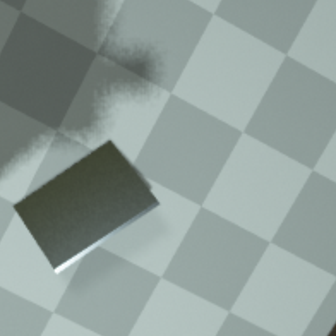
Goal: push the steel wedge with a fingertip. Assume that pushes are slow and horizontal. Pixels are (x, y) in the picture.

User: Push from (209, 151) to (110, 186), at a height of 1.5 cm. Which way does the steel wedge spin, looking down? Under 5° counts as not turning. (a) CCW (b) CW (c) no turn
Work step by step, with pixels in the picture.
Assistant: In the picture, it goes mostly left.
The center of mass is at (87, 211).
The push's line passes above the center of mass.
Pushing left, above the center of mass, turns it counterclockwise.
Answer: a
